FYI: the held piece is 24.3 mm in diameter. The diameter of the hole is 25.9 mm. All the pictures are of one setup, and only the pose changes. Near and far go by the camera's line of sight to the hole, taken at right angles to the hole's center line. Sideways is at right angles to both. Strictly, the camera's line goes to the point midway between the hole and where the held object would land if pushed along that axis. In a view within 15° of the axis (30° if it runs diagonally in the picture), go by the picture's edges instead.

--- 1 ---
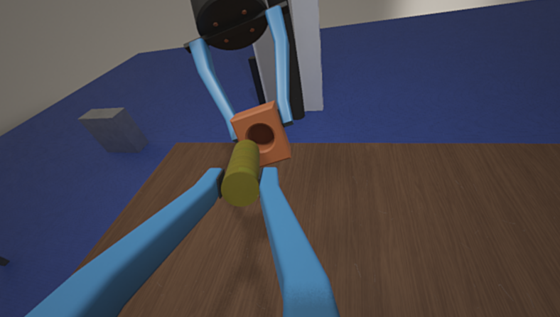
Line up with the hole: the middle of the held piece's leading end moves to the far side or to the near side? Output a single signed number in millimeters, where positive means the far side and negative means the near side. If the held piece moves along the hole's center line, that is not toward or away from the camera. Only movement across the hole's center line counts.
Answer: -15.8
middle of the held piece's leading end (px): (246, 152)

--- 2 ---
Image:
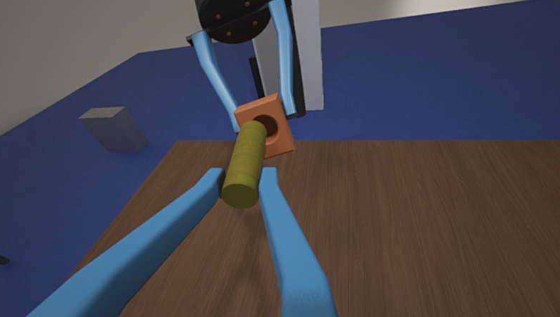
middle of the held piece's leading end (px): (253, 132)

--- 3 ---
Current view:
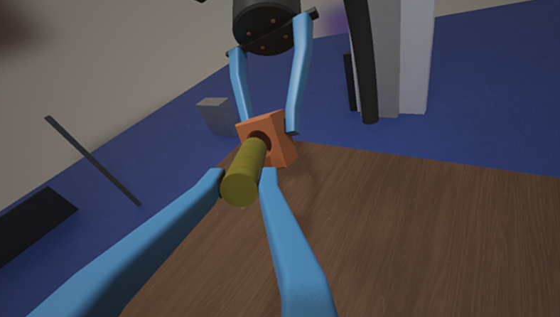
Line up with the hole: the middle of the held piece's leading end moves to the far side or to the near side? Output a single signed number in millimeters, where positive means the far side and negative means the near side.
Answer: +1.6
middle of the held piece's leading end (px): (254, 149)

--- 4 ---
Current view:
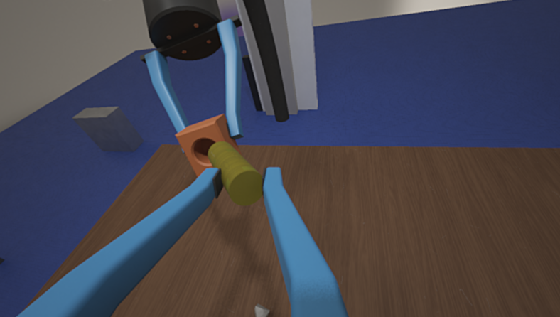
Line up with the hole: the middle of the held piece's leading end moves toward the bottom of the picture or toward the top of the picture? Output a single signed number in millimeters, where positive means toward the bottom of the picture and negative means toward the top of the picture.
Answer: +2.0
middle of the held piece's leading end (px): (221, 154)

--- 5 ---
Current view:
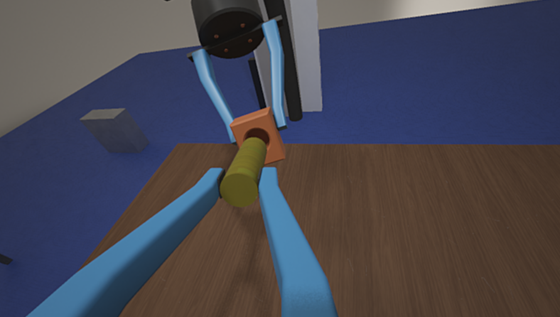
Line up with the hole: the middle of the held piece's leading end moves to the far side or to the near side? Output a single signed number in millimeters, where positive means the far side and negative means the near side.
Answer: 0.0
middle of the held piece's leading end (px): (254, 149)

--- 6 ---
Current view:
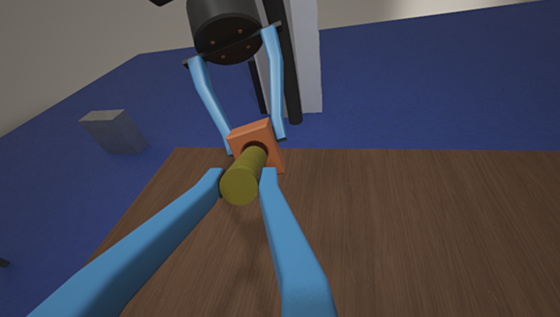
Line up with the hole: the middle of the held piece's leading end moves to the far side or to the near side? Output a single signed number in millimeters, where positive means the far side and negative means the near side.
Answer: -0.2
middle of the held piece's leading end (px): (254, 158)

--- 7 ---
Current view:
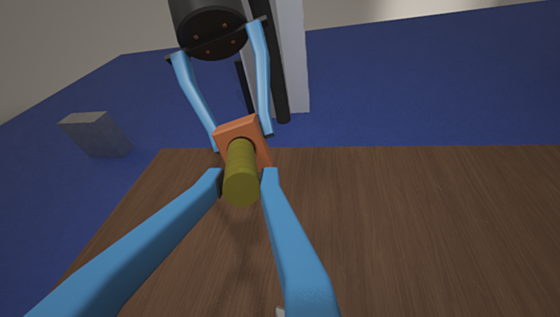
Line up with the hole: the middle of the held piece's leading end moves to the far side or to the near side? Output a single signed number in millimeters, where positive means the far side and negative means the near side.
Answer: +1.6
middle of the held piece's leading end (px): (240, 150)

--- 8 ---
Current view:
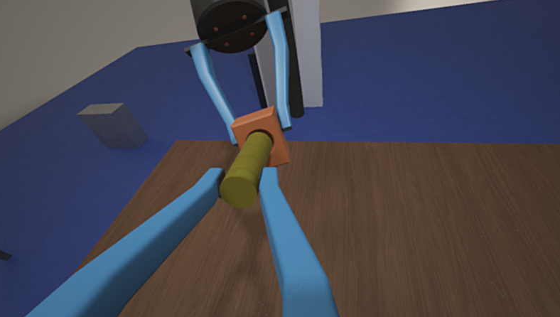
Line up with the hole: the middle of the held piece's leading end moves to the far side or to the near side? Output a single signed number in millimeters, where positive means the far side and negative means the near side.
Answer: +2.3
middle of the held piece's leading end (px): (259, 144)
